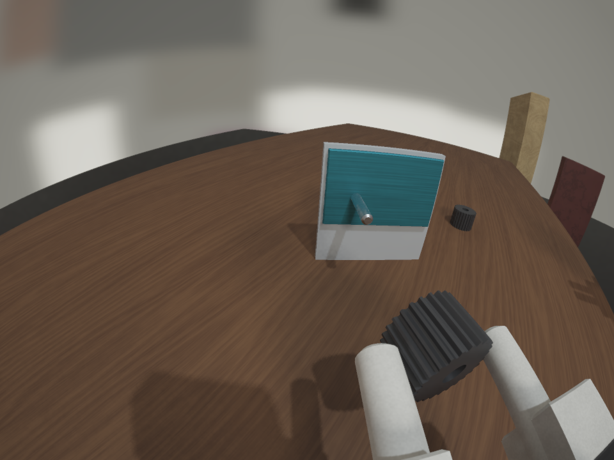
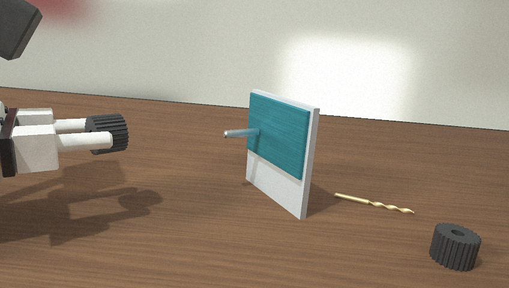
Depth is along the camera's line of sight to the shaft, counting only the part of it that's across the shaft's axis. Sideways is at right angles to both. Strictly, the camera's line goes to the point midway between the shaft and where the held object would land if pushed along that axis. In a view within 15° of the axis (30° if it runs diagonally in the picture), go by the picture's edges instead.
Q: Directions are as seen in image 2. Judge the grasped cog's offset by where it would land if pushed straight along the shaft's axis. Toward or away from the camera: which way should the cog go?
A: Toward the camera

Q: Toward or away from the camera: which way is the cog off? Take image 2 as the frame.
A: Away from the camera

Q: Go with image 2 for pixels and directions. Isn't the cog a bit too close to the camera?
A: No

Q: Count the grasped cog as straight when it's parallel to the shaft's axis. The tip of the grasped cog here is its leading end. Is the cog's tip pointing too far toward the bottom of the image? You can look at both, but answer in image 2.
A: No

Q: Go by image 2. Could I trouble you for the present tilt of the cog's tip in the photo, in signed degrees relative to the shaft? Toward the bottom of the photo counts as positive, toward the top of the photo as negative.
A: -4°

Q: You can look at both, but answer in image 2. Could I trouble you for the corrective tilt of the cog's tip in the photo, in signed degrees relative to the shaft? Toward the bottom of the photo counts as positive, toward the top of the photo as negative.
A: +4°

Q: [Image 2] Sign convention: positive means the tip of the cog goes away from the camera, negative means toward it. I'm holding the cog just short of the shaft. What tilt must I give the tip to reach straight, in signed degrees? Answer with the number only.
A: -12

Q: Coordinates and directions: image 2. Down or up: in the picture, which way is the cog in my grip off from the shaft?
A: up
